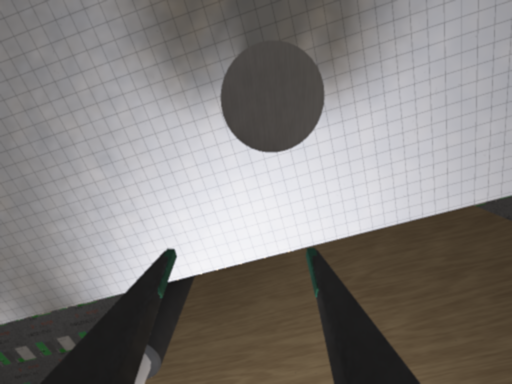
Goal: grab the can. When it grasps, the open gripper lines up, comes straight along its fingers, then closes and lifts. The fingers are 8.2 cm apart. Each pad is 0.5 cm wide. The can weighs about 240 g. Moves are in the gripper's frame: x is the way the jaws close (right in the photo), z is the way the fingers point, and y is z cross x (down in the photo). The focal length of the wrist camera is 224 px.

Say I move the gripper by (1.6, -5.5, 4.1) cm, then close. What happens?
It slips out as the fingers close.

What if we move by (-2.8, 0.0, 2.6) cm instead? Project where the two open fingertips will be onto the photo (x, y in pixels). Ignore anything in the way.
(148, 224) and (260, 224)

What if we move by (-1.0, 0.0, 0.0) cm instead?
(160, 252) and (290, 251)

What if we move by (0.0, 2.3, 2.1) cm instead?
(190, 251) and (297, 250)

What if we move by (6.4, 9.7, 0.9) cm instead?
(271, 316) and (362, 316)

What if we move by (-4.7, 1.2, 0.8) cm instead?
(115, 255) and (234, 255)

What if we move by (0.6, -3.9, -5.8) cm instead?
(119, 310) and (374, 309)

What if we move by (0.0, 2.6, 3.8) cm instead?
(196, 238) and (293, 237)

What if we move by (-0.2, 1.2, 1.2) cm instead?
(182, 250) and (298, 249)
